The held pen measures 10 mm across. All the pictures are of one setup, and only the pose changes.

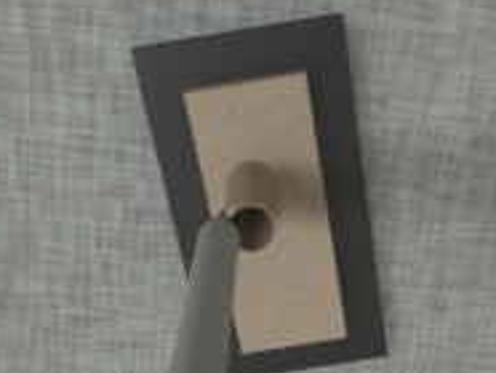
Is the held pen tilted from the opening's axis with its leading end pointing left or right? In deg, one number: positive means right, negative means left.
0.9
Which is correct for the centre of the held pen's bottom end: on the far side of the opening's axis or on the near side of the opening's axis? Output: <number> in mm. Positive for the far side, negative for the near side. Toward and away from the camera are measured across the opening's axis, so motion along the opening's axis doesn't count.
-7
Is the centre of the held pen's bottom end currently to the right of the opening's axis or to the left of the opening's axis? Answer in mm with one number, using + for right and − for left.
-8
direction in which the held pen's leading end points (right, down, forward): [-0.05, -0.44, 0.89]

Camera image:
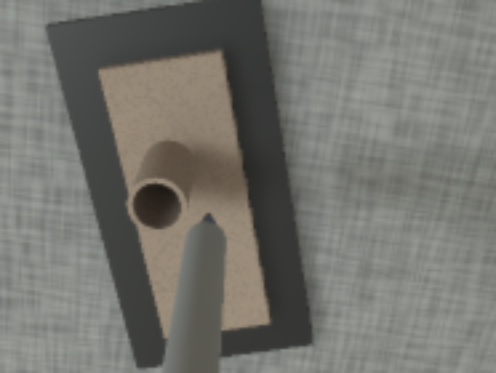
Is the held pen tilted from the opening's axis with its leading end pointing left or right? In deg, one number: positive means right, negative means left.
-0.6
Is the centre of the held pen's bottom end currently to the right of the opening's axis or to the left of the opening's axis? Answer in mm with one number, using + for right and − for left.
14
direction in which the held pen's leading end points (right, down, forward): [-0.07, -0.44, 0.90]

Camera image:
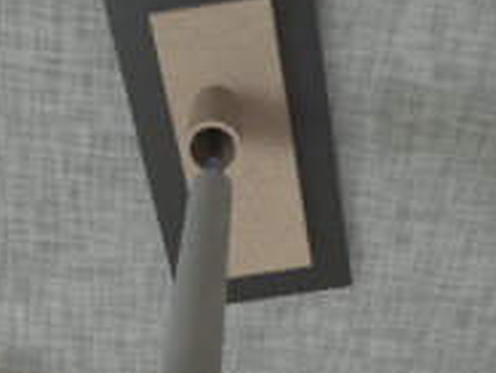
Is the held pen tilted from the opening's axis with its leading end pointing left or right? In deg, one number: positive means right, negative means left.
0.2
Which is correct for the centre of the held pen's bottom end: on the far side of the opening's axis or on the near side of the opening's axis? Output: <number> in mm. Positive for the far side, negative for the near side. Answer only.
-6
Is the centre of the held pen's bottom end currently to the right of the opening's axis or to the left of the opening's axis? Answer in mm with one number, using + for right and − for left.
1
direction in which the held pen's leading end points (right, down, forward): [-0.06, -0.55, 0.83]

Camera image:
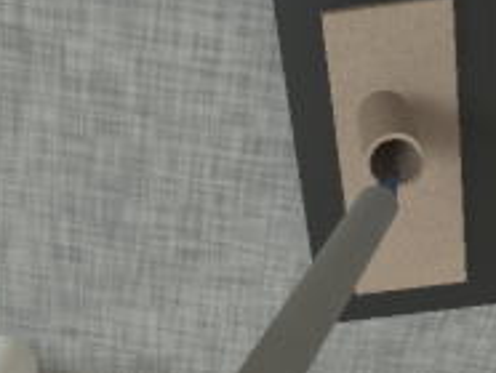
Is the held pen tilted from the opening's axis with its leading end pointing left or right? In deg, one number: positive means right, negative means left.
17.1
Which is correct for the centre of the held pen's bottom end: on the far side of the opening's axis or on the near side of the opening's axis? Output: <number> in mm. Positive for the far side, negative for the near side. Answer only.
0
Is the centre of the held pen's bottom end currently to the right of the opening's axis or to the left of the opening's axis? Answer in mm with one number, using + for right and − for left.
0
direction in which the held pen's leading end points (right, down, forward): [0.29, -0.51, 0.81]

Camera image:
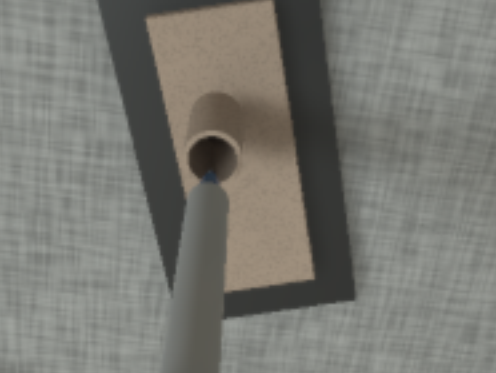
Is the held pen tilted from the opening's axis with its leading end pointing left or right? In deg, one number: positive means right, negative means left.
0.0
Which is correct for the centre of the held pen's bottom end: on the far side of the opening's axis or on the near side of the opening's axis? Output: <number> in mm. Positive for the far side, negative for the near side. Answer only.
0
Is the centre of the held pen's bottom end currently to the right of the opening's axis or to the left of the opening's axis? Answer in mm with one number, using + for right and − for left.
0
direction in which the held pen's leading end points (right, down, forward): [-0.06, -0.52, 0.85]

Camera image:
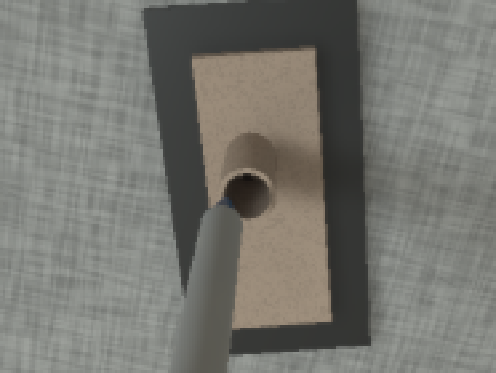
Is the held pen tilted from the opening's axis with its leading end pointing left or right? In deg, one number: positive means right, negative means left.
0.0
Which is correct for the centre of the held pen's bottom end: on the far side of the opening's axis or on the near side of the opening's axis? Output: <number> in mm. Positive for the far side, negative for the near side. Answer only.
-2
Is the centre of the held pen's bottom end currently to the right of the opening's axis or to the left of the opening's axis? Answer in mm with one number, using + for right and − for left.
-5
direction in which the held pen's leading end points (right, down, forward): [-0.04, -0.47, 0.88]

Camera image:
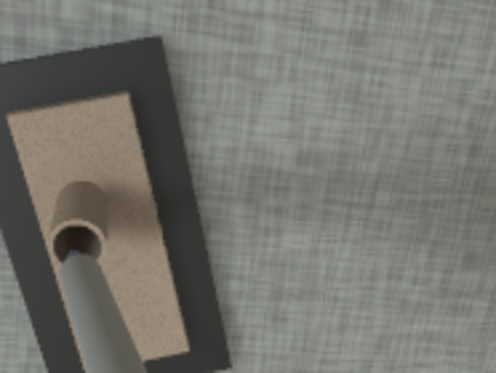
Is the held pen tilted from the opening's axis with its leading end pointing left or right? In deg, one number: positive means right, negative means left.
-7.5
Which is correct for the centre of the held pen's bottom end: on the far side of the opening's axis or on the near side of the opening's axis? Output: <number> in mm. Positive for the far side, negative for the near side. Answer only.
-5
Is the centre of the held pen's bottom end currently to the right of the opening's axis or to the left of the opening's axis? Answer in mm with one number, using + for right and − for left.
-1
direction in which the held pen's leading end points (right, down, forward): [-0.34, -0.36, 0.87]

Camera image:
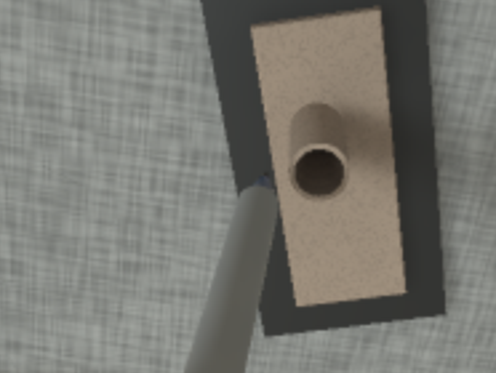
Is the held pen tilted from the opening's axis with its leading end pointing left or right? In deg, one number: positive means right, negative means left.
3.5
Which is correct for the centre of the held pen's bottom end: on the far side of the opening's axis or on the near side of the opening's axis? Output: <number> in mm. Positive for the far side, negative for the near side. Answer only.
0
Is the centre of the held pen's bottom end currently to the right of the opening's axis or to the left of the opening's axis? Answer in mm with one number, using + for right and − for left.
-14
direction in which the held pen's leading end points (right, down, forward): [0.04, -0.52, 0.86]
